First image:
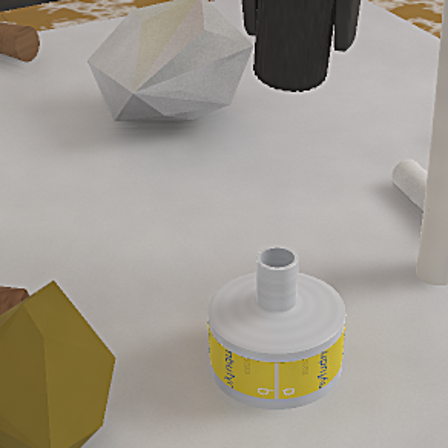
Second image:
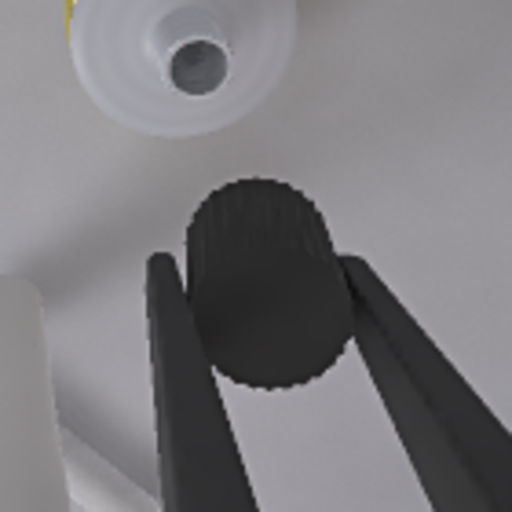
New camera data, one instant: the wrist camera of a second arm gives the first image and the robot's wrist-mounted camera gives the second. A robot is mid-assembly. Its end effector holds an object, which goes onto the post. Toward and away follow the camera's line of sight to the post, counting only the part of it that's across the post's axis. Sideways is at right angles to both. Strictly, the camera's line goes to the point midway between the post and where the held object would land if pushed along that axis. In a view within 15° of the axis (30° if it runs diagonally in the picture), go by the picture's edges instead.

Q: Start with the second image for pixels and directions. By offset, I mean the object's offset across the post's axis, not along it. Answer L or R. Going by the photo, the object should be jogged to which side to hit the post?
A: R

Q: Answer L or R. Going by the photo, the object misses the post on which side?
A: L

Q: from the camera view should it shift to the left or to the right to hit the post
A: to the right

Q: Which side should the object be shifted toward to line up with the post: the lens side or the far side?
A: the lens side

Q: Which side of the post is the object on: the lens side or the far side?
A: the far side

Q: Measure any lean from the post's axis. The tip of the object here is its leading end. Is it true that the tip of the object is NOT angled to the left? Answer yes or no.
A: yes

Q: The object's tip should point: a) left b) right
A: a

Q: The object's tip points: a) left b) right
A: b

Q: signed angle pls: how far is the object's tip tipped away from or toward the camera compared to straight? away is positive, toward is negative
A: +10°

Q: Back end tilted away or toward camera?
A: toward
